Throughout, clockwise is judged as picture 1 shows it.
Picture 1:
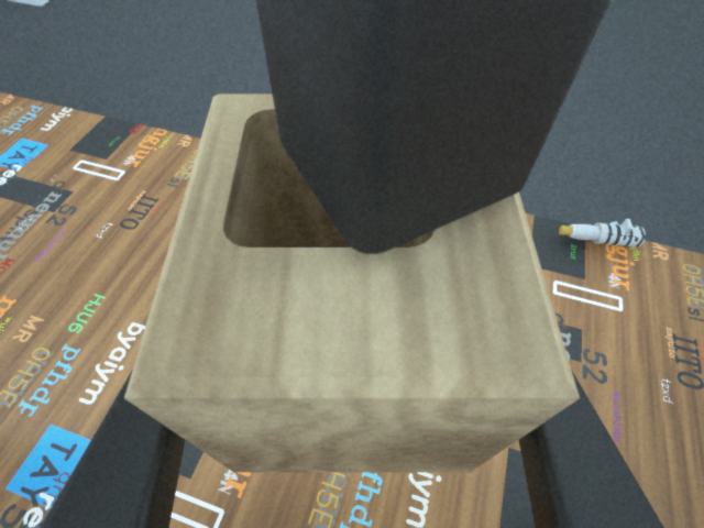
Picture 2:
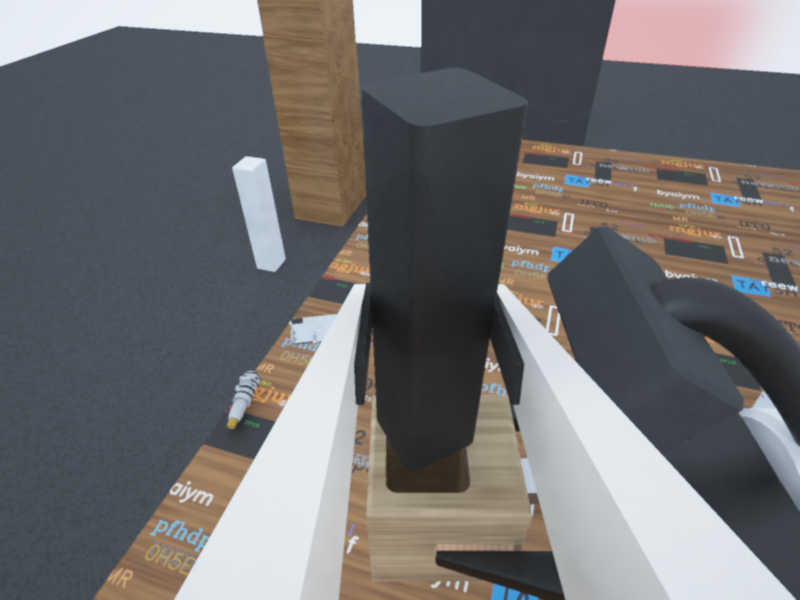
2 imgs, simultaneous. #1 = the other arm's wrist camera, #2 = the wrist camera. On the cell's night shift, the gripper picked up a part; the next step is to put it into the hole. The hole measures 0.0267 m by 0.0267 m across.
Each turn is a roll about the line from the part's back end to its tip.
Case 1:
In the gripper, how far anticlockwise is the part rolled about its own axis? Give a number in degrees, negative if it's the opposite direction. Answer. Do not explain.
28
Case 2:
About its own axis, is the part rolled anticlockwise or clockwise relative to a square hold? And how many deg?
Anticlockwise, 28°
